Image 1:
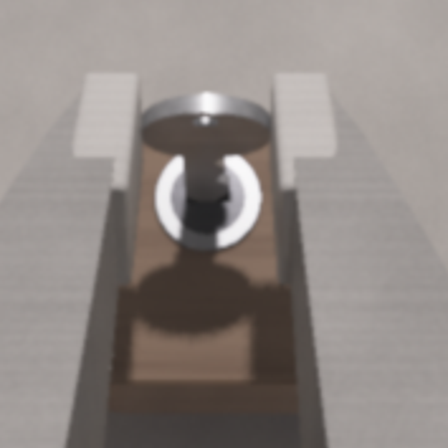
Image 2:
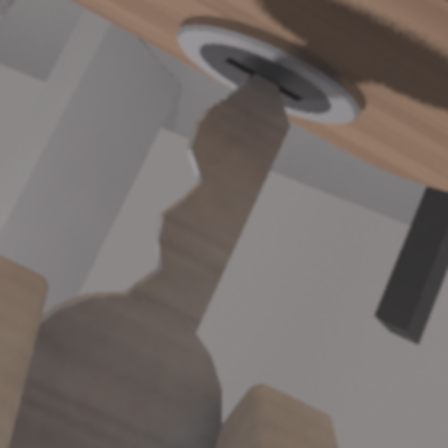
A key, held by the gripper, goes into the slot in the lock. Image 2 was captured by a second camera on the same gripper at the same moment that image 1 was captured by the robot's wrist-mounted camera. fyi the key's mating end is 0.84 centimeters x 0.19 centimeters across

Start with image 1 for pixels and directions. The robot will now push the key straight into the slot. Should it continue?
Yes. It's lined up and straight, so push it straight in.
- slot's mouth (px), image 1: (208, 196)
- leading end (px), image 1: (208, 196)
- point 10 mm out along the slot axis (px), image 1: (207, 179)
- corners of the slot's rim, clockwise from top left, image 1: (184, 190), (231, 190), (231, 202), (184, 202)
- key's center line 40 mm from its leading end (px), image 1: (205, 115)
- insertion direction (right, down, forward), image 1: [0.00, 0.52, 0.85]
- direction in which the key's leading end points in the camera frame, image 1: [0.00, 0.52, 0.85]
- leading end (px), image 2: (263, 80)
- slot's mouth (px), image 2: (264, 79)
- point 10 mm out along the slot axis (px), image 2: (222, 168)
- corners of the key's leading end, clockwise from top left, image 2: (249, 75), (256, 73), (277, 85), (270, 87)
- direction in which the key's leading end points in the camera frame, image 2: [0.43, -0.87, 0.23]
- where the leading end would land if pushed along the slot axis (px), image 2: (264, 79)
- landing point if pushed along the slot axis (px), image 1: (208, 196)
